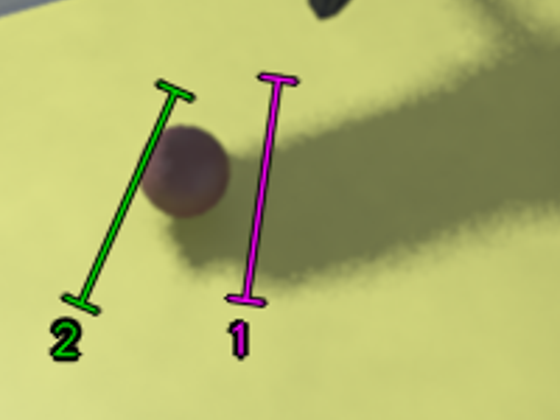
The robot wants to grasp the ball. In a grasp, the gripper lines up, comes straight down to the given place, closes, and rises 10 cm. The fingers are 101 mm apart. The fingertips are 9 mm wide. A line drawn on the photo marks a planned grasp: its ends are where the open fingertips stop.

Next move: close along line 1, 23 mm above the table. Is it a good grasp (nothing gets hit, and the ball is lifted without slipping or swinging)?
No.
